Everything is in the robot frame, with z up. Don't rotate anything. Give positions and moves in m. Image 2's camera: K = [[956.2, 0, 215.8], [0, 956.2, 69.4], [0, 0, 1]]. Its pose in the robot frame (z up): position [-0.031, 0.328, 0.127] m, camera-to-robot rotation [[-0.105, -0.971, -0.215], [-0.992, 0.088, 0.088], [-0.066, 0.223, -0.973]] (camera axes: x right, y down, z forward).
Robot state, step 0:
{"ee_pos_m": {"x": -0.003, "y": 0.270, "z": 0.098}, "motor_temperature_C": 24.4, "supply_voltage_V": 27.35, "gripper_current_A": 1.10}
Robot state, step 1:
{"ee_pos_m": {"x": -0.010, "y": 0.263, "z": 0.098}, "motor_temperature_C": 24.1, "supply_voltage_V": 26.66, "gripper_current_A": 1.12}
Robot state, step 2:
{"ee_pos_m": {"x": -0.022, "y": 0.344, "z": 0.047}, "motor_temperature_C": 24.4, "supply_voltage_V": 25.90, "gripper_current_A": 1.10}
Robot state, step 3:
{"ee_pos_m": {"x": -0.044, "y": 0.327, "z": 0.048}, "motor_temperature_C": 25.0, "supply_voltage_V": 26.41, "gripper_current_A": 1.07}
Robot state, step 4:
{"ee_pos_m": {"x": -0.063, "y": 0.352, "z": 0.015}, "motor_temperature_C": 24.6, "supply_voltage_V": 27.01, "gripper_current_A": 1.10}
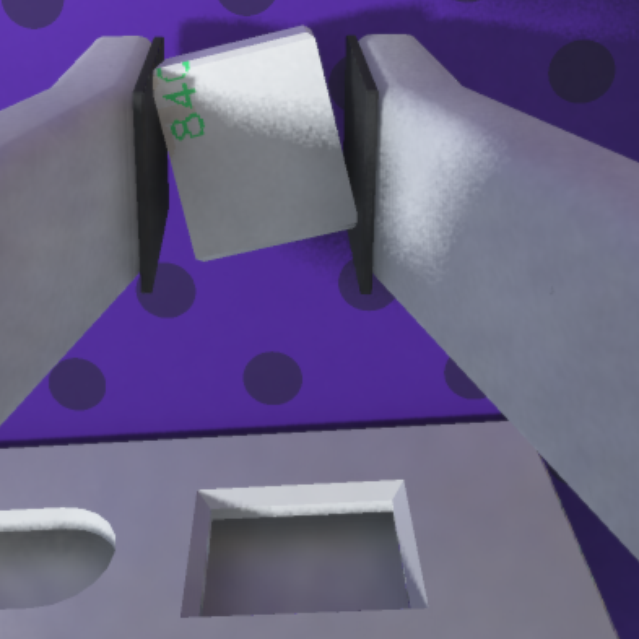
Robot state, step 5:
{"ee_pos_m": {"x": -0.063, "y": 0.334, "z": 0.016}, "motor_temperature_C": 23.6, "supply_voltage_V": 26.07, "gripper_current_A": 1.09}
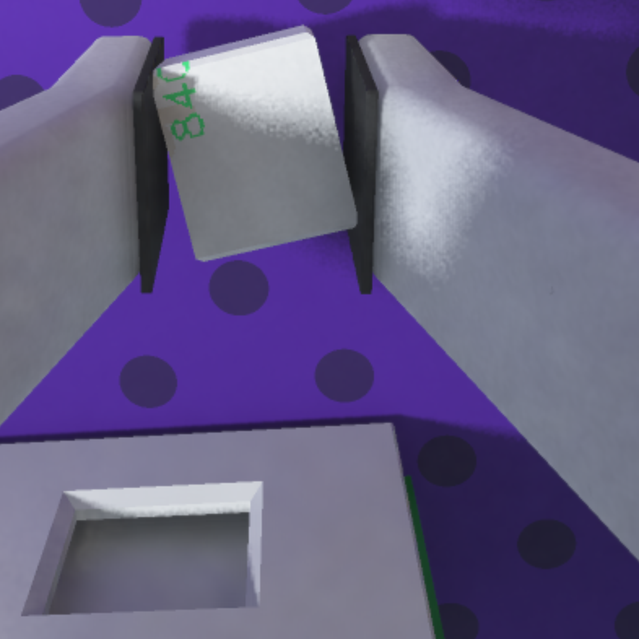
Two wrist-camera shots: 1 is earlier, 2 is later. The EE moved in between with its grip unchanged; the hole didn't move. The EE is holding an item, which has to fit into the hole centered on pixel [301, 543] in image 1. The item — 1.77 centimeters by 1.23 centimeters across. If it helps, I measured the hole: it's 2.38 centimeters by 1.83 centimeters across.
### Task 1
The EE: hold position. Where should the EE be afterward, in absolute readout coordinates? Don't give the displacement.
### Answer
{"x": -0.063, "y": 0.334, "z": 0.016}
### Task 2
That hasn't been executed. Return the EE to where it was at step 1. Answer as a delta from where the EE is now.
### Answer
{"x": 0.053, "y": -0.071, "z": 0.082}
